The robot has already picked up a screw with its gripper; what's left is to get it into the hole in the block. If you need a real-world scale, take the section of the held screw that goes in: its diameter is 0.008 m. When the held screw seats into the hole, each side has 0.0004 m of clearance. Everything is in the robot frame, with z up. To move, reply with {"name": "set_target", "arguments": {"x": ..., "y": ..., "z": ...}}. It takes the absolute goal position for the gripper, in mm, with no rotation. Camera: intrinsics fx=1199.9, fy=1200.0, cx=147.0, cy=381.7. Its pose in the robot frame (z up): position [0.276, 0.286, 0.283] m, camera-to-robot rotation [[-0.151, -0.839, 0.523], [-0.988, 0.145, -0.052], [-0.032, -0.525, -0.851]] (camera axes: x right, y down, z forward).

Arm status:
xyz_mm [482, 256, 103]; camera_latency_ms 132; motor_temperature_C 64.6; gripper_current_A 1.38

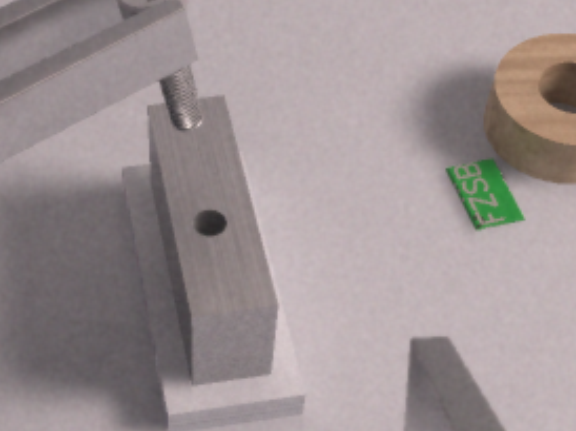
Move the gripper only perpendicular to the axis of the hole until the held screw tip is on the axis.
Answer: {"name": "set_target", "arguments": {"x": 470, "y": 252, "z": 103}}
